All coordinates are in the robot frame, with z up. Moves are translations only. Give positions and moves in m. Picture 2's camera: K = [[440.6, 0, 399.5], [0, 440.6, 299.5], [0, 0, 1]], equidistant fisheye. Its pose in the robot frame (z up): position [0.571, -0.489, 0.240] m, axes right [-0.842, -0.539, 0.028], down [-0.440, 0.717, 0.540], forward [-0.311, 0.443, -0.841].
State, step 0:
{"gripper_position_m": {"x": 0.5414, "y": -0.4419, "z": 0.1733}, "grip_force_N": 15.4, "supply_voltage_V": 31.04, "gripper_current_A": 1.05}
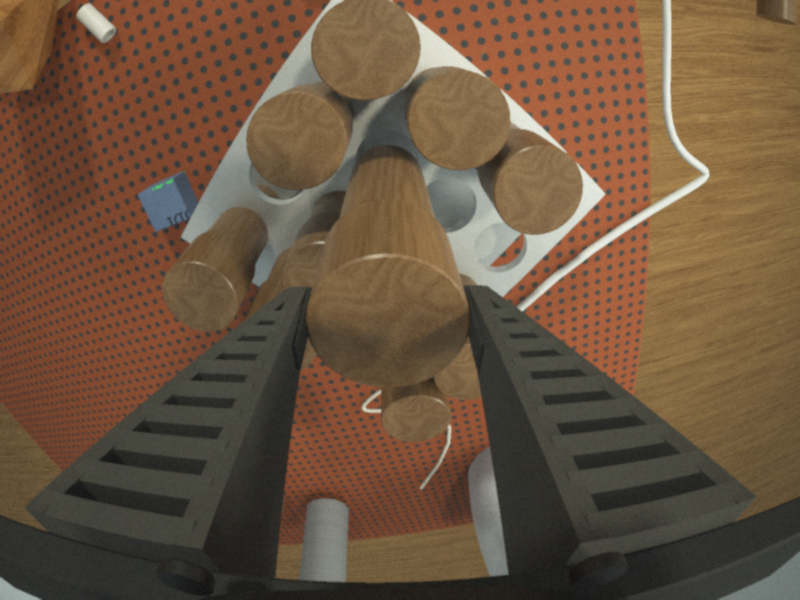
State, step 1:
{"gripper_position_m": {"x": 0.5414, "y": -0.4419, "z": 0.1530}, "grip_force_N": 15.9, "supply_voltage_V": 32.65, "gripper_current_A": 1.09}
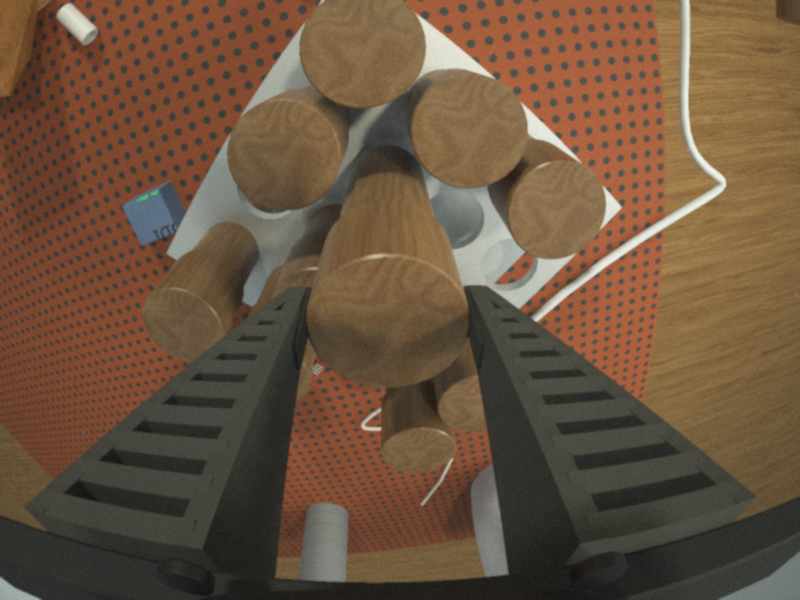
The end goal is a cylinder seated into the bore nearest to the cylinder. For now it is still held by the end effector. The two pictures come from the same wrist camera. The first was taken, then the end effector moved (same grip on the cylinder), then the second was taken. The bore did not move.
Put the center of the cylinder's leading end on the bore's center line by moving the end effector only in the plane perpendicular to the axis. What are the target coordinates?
{"x": 0.5414, "y": -0.4419, "z": 0.1530}
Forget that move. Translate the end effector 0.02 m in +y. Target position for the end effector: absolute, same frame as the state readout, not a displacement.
{"x": 0.5414, "y": -0.4219, "z": 0.1530}
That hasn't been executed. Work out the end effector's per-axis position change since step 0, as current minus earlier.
{"x": 0.0000, "y": 0.0000, "z": -0.0203}
